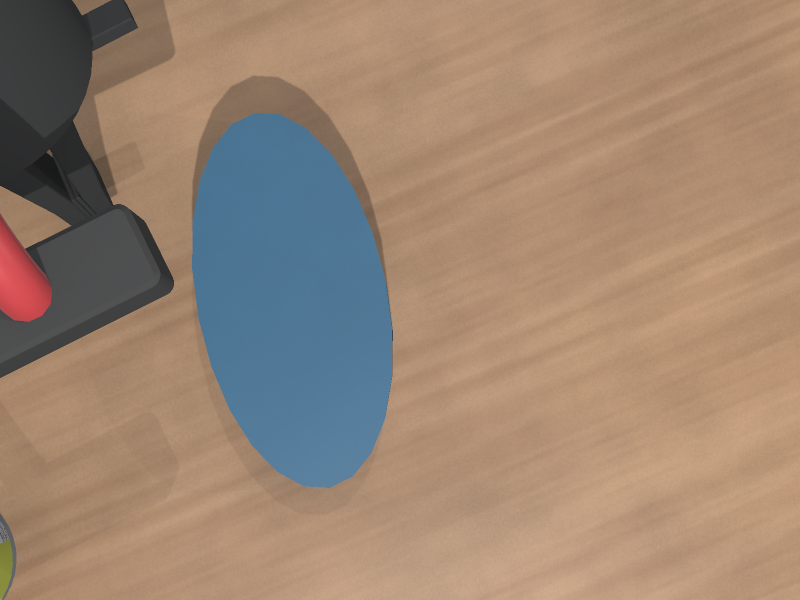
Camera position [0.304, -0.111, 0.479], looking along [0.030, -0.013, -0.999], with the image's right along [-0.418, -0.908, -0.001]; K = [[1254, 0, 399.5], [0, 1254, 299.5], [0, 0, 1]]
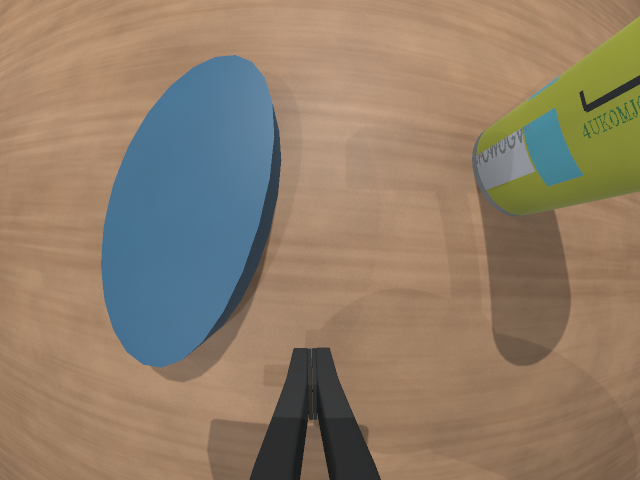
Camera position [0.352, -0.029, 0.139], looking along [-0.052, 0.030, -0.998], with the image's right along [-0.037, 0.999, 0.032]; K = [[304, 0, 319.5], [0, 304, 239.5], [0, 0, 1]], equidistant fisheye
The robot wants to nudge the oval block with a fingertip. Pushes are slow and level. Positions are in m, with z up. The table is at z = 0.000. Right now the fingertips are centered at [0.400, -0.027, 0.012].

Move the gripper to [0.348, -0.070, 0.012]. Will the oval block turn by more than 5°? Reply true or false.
false
